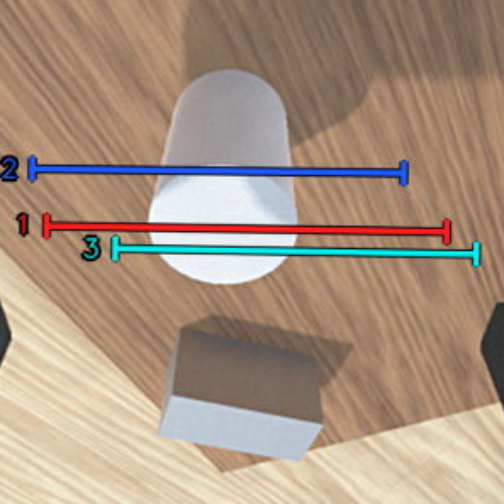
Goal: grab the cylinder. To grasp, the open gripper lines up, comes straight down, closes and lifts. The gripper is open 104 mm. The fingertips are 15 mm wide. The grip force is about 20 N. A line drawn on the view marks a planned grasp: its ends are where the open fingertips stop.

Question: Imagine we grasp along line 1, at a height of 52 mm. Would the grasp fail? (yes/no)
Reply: no
